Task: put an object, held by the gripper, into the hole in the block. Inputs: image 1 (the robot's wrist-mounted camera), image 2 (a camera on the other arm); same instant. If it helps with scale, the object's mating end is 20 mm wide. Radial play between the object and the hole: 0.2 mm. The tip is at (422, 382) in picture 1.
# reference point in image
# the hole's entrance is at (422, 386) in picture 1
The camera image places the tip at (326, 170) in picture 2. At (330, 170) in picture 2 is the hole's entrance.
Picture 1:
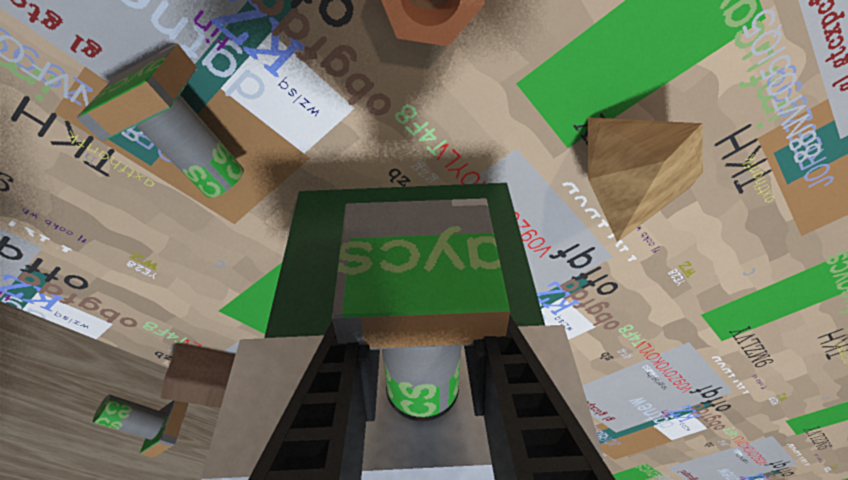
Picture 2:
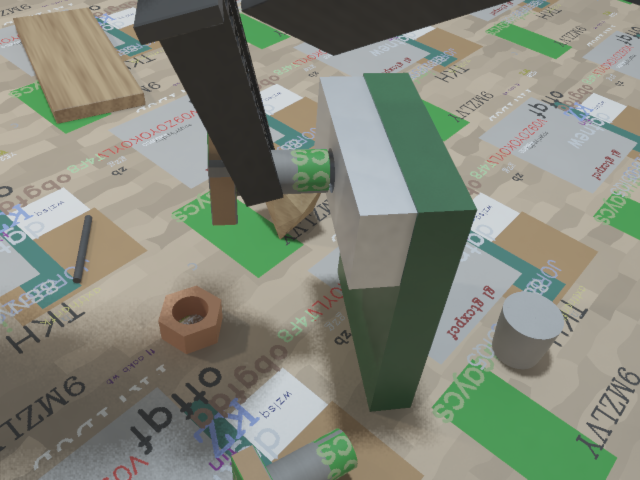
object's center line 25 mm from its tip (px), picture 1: (421, 329)
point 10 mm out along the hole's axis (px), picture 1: (421, 366)
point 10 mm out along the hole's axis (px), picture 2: (309, 171)
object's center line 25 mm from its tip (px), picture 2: (271, 172)
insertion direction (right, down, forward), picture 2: [0.99, -0.06, 0.15]
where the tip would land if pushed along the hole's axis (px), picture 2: (330, 170)
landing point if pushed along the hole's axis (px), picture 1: (422, 385)
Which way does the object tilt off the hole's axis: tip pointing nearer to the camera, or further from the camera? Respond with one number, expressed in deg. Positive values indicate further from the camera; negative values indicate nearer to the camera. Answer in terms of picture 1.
0
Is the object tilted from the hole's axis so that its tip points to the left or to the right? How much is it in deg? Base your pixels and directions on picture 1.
0 deg
